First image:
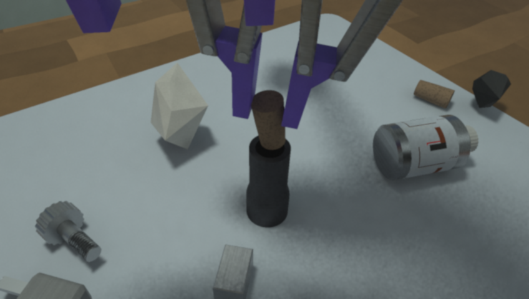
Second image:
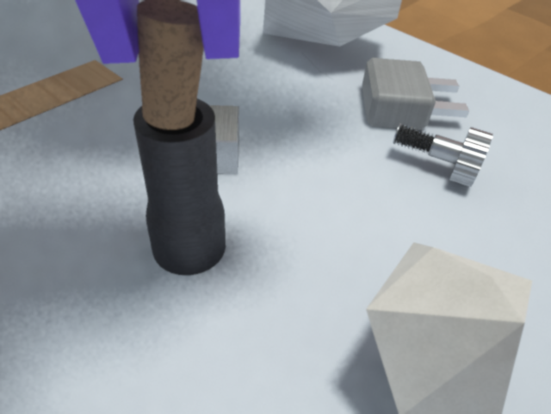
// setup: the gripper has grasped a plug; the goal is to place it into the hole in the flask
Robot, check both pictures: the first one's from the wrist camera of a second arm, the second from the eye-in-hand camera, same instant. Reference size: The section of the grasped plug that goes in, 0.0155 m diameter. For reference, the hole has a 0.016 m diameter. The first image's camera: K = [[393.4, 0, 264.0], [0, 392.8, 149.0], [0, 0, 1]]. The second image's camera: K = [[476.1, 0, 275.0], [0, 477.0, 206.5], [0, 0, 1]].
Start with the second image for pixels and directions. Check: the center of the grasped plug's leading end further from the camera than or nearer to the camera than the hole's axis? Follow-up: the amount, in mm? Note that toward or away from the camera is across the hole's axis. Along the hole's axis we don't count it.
Nearer, 2.8 mm

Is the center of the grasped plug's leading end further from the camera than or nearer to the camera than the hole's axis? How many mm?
Nearer, 2.8 mm

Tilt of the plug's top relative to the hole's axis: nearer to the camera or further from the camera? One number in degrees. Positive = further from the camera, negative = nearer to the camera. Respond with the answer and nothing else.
4

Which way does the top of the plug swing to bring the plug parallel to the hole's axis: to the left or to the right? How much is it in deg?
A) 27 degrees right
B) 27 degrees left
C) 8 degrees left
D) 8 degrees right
C

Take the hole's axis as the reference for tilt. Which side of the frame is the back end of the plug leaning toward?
Right

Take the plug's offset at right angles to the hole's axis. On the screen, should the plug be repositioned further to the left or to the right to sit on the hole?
It should be repositioned further to the right.

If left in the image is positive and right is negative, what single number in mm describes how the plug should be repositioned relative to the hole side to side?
-1.6 mm
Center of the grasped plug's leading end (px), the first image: x=272, y=140
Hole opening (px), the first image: x=269, y=147
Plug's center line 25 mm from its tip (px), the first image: x=267, y=106
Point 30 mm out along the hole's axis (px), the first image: x=271, y=103
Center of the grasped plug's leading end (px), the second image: x=168, y=115
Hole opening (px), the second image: x=174, y=117
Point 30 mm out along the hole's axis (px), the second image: x=162, y=12
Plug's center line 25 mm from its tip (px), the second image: x=172, y=25
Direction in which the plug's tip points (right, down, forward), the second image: [-0.18, 0.75, 0.64]
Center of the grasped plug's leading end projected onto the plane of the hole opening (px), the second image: x=169, y=123
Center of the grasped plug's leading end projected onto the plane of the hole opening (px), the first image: x=272, y=143

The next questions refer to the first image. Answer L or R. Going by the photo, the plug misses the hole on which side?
R
